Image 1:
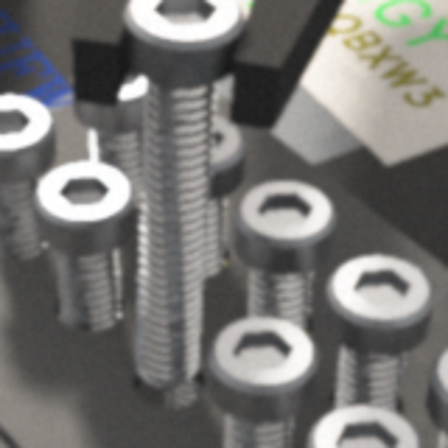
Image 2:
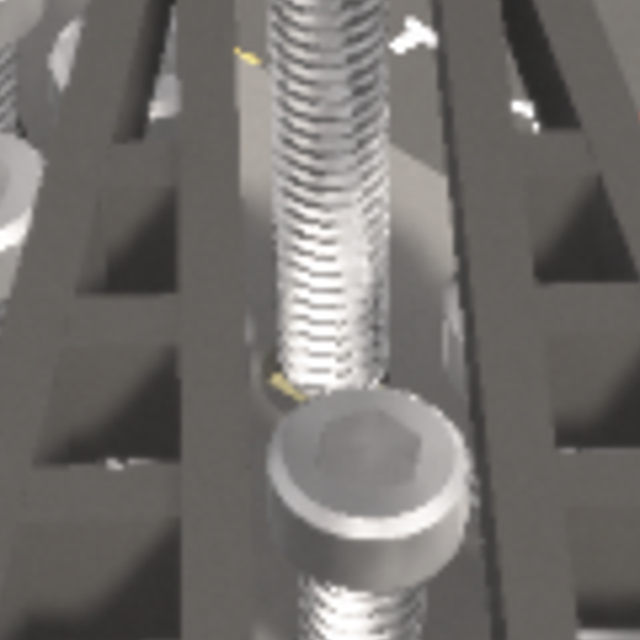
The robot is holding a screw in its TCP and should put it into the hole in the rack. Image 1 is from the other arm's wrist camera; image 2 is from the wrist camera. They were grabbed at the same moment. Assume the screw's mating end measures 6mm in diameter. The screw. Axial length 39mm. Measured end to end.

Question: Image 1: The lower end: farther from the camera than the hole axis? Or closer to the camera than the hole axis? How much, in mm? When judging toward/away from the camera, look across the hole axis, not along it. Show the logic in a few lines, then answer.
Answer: Image 1: lower end at (166, 367), hole at (169, 382)
Image 2: lower end at (333, 362), hole at (325, 376)
Let g be the gap along the axis, d the offset away from image 1's camera, and s the offset to the right in image 1
s ≈ -0.3 mm
In image 1 it looks 1.4 mm out along the axis: 0.71 g + 0.71 d = 1.4
In image 2 it looks 0.7 mm out along the axis: 0.7 g - 0.69 d - 0.18 s = 0.7
Solving: g = 1.4 mm, d = 0.5 mm
Final answer: 0.5 mm farther
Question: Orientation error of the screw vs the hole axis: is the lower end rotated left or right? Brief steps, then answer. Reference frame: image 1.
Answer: Lower end at (166, 367)
30 mm back along its center line: (180, 102)
If it were straight, that would be at (166, 103)
The difference has a component of 14.0 px right
At about 12.33 px/mm, that's 14.0 / 12.33 = 1.1 mm
Its upper end leans asin(1.1 / 30) = 2° that way, so its lower end points left
Final answer: left
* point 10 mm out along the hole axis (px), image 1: (169, 304)
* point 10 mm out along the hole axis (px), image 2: (329, 233)
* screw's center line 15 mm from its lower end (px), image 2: (330, 146)
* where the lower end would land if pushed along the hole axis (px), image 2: (332, 382)
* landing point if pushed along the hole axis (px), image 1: (166, 378)
